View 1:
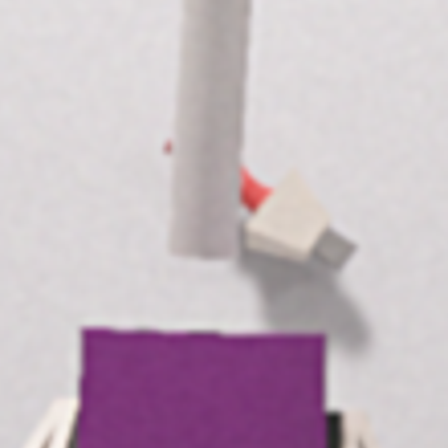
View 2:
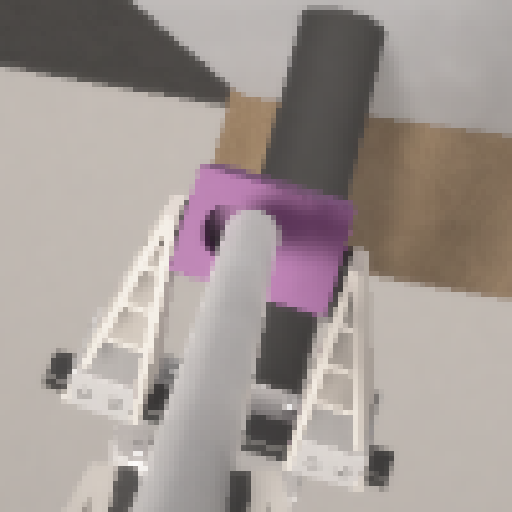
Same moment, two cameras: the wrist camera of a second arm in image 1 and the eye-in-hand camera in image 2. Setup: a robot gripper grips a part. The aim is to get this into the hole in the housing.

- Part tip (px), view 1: (201,254)
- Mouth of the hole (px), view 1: (164,329)
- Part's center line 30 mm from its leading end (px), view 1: (213,57)
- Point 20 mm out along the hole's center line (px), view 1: (168,198)
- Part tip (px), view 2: (252,235)
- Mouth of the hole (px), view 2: (230,232)
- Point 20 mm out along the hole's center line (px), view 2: (221,238)
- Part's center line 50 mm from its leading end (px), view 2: (231,316)
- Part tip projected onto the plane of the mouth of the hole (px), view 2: (255,231)
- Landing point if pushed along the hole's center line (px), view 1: (200,330)
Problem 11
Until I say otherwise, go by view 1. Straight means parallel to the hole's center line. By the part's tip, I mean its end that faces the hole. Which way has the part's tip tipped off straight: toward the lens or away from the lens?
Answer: Away from the lens, by 11.8°.
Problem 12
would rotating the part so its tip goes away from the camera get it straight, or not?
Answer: no
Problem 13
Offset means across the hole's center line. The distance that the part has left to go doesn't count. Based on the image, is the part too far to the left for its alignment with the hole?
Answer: No
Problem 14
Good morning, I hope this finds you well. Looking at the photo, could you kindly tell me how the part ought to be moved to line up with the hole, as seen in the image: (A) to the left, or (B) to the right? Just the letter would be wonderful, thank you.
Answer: A
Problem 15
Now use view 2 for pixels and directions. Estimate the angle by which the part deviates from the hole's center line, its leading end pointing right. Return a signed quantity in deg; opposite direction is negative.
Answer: 0.2
